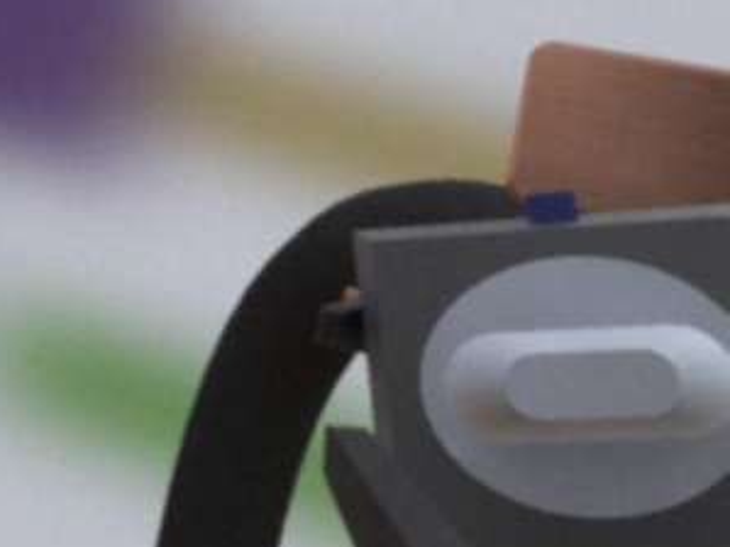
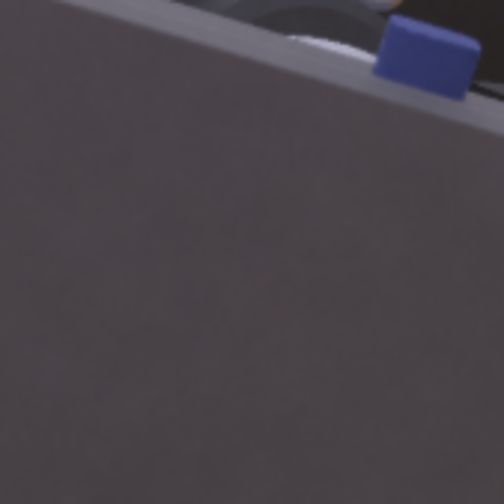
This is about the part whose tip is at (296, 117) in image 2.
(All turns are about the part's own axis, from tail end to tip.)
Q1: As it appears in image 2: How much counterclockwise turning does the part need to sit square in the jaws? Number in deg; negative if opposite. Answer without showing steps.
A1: 15

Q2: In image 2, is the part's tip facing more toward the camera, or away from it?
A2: Away

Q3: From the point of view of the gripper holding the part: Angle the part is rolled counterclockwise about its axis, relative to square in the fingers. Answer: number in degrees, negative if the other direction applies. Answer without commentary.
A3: -15
